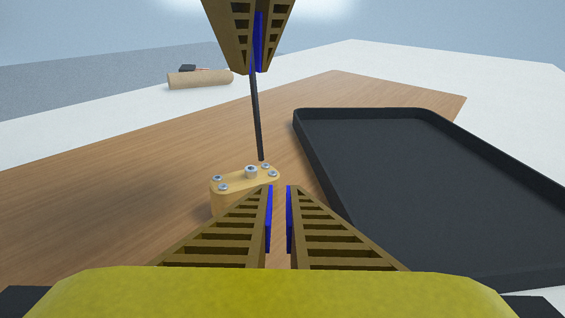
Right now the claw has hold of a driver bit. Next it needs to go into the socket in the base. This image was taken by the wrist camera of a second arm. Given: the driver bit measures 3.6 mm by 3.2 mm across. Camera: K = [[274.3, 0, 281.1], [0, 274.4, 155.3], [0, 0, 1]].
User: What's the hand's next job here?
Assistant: Swing the driver bit's rear end 6° to the right and 3° away from the viewer, pivoting on its leading end. Roll it 11° clockwise, as seen from its rear end. Move the driver bit 5.7 mm to the left and 3.3 mm away from the viewer. Then slide it straight in.
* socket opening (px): [250, 168]
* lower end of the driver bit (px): [261, 160]
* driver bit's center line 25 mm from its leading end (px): [256, 118]
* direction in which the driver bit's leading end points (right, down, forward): [0.05, 0.83, 0.55]
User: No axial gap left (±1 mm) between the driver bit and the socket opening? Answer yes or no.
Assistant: no
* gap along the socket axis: 7.4 mm
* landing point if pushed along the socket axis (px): [261, 171]
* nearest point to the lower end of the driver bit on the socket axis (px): [250, 156]
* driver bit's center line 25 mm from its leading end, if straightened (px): [262, 117]
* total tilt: 7°
